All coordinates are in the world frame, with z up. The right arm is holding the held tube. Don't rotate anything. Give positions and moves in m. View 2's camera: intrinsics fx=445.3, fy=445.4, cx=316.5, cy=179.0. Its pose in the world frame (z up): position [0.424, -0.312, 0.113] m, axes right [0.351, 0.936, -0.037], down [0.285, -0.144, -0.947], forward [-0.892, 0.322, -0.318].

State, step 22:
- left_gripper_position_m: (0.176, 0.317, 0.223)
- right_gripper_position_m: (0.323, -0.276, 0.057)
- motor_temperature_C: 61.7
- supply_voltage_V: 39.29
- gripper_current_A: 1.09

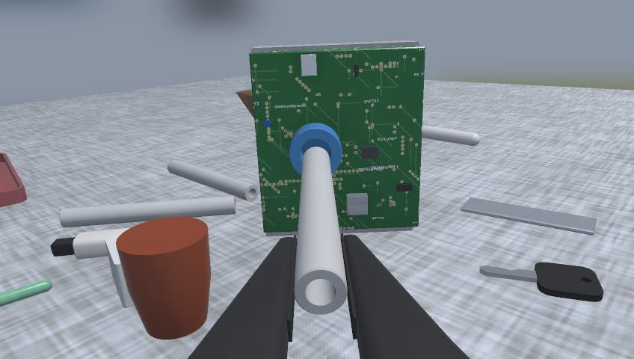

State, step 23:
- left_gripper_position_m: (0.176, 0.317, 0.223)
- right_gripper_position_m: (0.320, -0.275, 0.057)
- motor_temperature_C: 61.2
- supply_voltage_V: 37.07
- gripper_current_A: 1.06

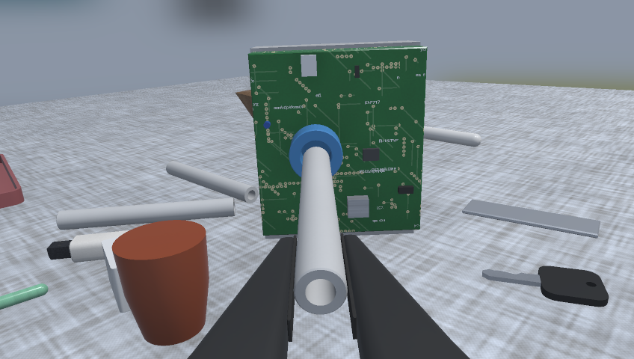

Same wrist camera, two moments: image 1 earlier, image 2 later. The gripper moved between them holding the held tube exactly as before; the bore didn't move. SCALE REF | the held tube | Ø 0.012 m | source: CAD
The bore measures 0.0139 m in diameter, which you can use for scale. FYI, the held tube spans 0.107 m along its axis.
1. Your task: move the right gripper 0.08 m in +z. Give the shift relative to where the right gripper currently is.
(0.000, 0.000, 0.080)
